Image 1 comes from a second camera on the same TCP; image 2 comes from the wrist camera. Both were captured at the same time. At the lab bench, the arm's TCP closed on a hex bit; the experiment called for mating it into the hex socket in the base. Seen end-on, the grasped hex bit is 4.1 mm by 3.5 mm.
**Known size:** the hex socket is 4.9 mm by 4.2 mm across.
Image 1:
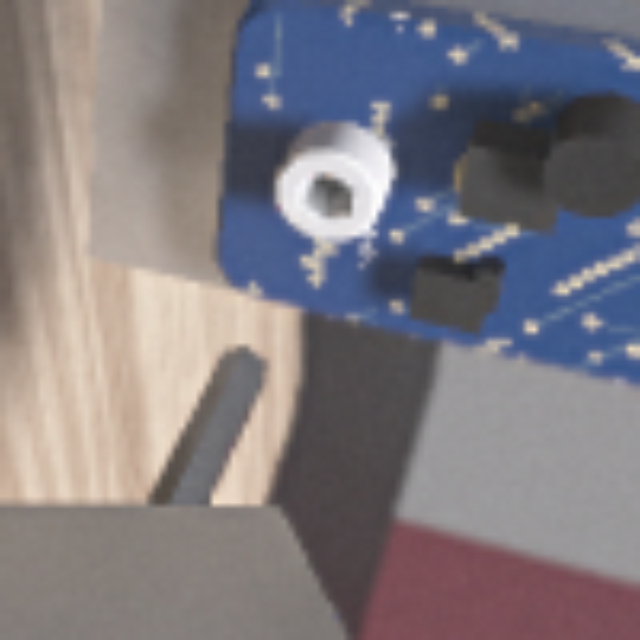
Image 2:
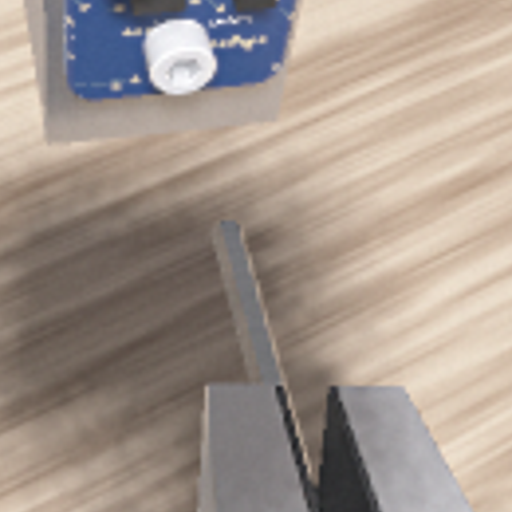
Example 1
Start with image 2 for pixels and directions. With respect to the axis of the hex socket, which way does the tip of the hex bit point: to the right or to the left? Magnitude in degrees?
0 deg
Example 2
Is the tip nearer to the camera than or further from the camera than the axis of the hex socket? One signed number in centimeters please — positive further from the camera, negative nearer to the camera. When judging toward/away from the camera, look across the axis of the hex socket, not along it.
-0.01
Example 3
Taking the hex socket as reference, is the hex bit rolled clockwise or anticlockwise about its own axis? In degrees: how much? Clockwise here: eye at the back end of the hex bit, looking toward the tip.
Unclear from this view: probably between 28 deg clockwise and 5 deg anticlockwise. A closer look or another angle would help.
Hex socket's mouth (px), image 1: (325, 197)
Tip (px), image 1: (245, 364)
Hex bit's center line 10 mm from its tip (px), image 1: (209, 438)
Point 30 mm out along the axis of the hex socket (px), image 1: (235, 386)
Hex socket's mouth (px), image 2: (183, 72)
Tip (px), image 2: (226, 228)
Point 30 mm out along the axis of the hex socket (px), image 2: (232, 245)
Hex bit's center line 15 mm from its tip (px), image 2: (254, 331)
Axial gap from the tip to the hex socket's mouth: 2.73 cm
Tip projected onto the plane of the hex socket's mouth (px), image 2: (182, 72)
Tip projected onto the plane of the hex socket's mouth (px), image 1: (325, 196)
